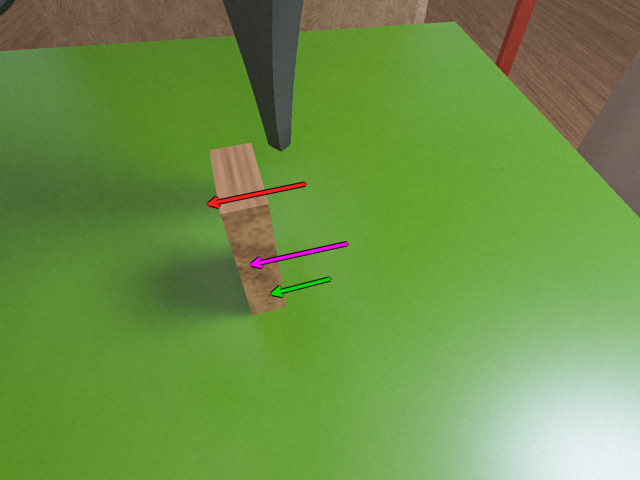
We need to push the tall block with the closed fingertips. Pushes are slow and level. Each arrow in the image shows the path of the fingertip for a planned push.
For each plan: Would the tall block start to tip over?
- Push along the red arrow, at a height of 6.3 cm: Yes
